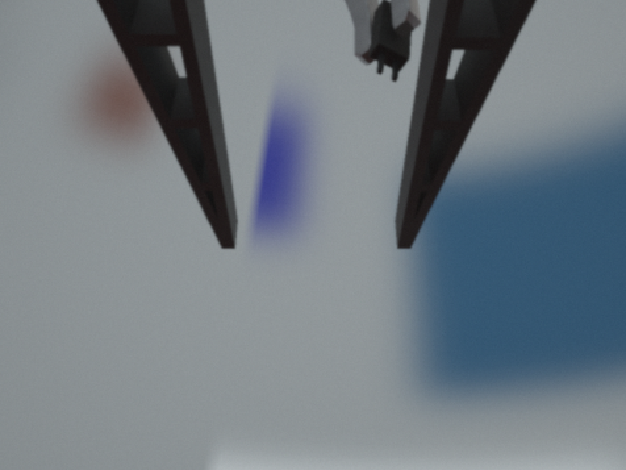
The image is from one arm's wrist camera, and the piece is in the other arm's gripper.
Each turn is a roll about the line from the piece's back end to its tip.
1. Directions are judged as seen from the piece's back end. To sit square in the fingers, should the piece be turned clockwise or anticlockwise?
anticlockwise
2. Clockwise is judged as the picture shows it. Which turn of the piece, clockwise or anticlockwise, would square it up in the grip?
clockwise
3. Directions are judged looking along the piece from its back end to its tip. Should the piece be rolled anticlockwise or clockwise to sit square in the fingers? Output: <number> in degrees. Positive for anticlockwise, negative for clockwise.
18
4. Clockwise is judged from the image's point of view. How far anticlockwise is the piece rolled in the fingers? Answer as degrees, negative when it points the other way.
18
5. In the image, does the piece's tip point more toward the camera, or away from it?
toward
